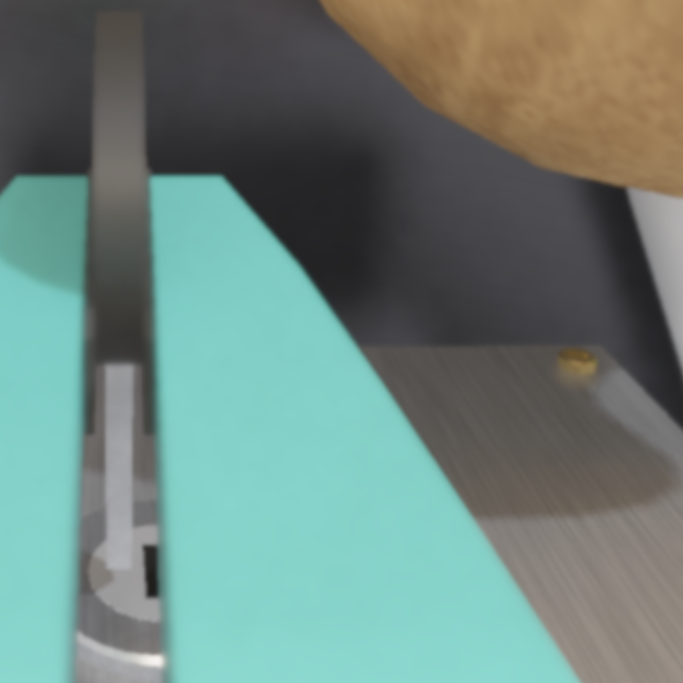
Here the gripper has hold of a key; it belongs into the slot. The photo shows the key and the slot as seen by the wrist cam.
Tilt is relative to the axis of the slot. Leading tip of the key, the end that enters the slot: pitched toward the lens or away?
Away
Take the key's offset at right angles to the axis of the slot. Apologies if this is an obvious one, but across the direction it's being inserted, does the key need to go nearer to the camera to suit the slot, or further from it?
further
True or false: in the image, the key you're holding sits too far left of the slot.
True
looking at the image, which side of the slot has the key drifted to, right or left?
left
